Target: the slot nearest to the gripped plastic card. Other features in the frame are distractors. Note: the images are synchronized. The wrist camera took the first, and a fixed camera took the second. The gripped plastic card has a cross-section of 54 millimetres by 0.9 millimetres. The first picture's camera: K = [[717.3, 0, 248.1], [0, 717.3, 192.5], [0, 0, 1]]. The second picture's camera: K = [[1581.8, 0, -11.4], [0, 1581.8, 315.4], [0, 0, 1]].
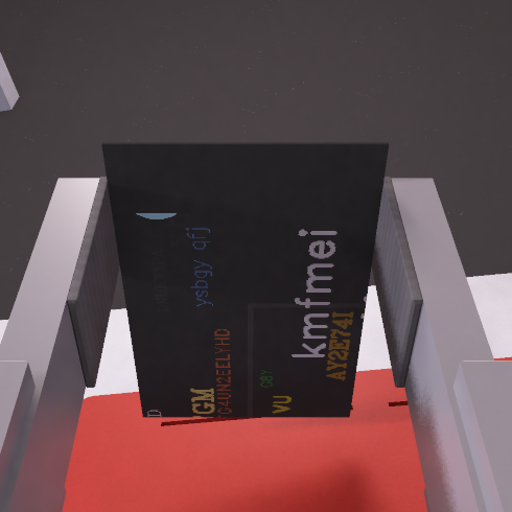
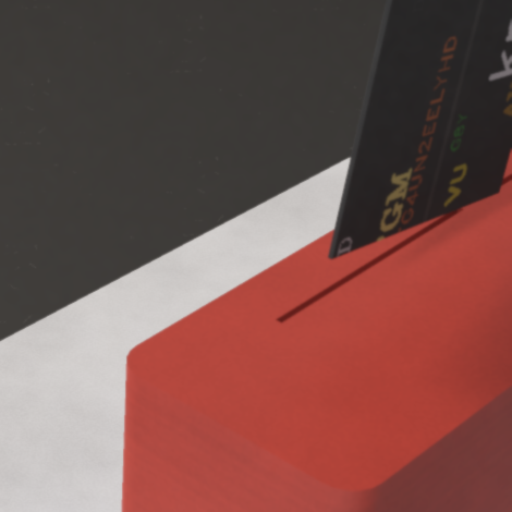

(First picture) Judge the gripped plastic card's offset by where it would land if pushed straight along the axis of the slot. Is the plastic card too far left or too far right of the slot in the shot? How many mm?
Left, 2.4 mm

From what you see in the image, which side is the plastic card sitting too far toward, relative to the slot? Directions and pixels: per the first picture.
The left

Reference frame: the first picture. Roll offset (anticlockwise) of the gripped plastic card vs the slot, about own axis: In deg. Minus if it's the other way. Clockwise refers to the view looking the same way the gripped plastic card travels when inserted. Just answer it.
1

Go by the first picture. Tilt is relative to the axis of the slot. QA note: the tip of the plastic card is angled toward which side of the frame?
Left

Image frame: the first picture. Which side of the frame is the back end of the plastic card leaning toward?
Right

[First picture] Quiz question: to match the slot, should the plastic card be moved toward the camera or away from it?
Away from it

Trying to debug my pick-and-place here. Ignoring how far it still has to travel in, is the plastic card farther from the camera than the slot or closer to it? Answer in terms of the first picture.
Closer

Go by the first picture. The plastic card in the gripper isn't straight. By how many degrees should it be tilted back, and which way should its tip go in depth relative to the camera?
3°, tip toward the camera

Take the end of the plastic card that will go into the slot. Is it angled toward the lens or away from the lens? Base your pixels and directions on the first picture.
Away from the lens

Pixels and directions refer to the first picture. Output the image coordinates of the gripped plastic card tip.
(246, 416)

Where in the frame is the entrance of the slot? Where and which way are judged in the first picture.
(255, 416)

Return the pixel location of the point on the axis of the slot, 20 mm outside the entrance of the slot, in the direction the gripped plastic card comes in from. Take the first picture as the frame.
(242, 370)

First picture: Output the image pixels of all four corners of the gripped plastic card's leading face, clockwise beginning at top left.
(148, 414), (343, 414), (344, 417), (148, 417)

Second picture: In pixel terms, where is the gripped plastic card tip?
(418, 224)

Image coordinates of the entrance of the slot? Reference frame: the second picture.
(374, 261)

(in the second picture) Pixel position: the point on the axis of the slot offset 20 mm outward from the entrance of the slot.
(387, 164)

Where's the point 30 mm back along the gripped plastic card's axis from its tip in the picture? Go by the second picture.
(461, 58)

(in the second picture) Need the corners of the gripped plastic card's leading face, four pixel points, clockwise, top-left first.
(332, 256), (490, 193), (495, 195), (336, 258)

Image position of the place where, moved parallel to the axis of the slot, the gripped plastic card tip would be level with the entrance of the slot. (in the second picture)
(410, 279)

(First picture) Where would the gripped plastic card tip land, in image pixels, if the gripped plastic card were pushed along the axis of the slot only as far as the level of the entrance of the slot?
(253, 441)
